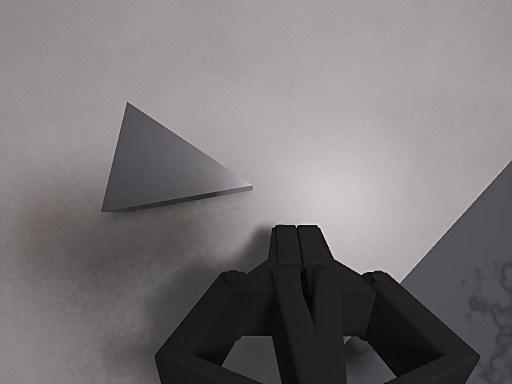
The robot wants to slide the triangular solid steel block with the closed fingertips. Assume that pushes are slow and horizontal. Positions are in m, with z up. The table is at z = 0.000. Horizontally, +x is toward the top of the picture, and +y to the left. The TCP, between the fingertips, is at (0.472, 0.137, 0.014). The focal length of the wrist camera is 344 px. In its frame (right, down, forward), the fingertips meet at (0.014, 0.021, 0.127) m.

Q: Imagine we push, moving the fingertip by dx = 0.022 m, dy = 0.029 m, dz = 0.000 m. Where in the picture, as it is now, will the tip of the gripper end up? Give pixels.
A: (216, 188)

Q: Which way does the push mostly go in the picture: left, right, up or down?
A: left

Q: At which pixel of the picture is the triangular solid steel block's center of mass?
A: (168, 170)

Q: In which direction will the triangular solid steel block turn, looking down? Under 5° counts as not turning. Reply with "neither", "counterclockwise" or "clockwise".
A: counterclockwise

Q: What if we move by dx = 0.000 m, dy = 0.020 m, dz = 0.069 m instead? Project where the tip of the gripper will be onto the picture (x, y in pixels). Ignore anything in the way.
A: (223, 289)

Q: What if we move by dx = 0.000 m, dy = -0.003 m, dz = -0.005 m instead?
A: (299, 247)

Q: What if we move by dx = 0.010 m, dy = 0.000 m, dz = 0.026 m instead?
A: (304, 223)
